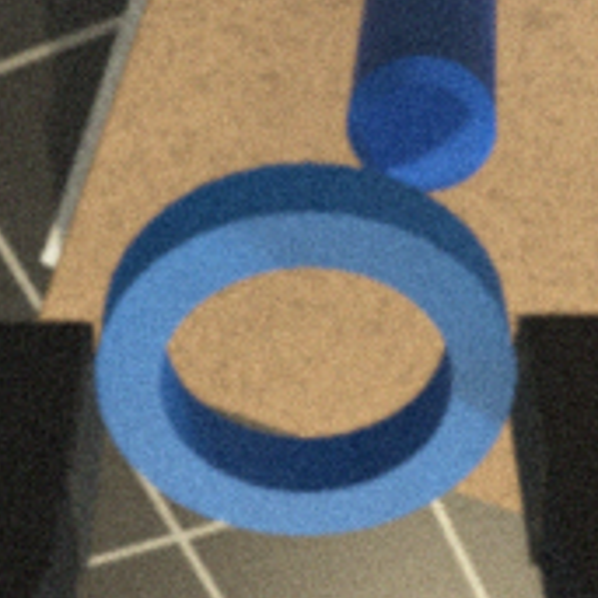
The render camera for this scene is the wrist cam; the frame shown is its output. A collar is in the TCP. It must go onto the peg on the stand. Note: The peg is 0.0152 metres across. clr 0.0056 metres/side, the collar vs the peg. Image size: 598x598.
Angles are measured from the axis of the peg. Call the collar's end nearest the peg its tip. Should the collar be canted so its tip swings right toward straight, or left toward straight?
Right

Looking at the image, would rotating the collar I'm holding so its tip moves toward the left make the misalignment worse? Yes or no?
Yes

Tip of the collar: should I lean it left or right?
Right.

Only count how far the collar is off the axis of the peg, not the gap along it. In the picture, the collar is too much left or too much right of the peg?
Too much left

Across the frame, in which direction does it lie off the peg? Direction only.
left

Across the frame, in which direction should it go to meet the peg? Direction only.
right

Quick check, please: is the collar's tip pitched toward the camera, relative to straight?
Yes

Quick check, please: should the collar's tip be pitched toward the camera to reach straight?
No

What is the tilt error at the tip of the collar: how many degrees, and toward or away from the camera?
3.8° toward the camera

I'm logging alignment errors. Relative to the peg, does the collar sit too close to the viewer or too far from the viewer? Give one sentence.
It sits too far from the viewer.
